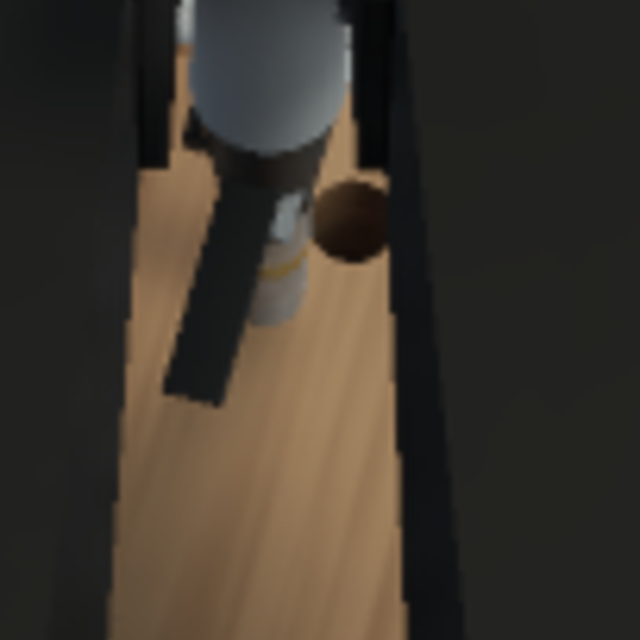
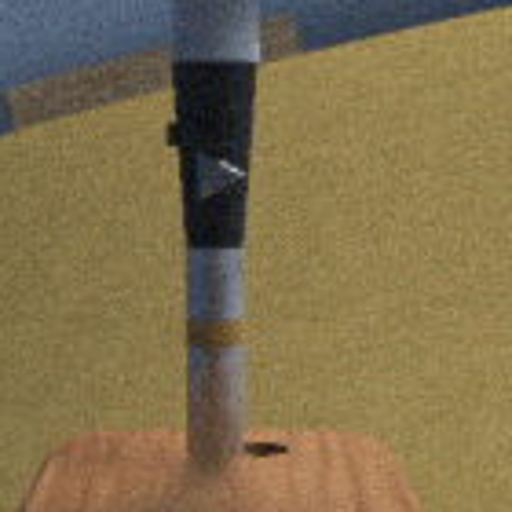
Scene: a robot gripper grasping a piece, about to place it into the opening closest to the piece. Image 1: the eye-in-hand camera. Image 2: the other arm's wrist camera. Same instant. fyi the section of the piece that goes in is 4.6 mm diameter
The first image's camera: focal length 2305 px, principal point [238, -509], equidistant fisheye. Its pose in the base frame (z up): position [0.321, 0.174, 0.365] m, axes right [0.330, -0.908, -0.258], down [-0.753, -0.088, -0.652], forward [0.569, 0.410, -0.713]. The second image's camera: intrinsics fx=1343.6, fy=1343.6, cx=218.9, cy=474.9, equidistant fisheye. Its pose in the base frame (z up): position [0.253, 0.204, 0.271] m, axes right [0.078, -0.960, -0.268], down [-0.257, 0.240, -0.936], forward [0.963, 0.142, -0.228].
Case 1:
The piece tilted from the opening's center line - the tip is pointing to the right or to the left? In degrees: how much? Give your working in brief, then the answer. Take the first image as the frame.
Tip at [264, 289]
30 mm back along its center line: [268, 87]
If it were straight, that would be at [268, 87]
The difference has a component of 0.0 px to the left
At about 22.8 px/mm, that's 0.0 / 22.8 = 0.0 mm
Its back end leans asin(0.0 / 30) = 0° that way
Answer: 0°
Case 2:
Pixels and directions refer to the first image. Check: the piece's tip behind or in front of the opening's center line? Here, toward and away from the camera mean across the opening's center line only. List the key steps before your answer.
The first image: tip at [264, 289], opening at [352, 221]
The second image: tip at [214, 452], opening at [259, 449]
Let g be the gap along the axis, d the offset away from the first image's camera, and s the offset to the right in the first image
s ≈ -4.7 mm
In the first image it looks -4.4 mm out along the axis: 0.33 g + 0.94 d + 0.05 s = -4.4
In the second image it looks -0.3 mm out along the axis: 0.97 g + 0.23 d + 0.05 s = -0.3
Solving: g = 1.1 mm, d = -4.8 mm
Answer: in front
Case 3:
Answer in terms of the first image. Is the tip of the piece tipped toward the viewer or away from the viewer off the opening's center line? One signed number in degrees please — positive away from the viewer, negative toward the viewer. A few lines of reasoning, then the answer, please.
If it were straight, the piece would be seen about 17° from end-on
It's seen about 17° from end-on
Its back end leans 17 - 17 = 0°
Answer: 0
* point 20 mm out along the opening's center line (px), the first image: [368, 89]
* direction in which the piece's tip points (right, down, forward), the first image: [0.01, 0.60, 0.80]
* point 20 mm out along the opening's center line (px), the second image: [260, 211]
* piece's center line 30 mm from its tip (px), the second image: [214, 74]
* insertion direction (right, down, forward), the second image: [0.00, 0.97, 0.26]
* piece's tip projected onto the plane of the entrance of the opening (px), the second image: [214, 465]
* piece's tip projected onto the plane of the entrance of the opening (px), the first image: [264, 295]
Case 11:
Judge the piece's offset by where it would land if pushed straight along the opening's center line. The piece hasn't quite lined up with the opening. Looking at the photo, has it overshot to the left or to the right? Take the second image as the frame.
It has overshot to the left.
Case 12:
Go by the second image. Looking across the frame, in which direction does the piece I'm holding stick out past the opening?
To the left.
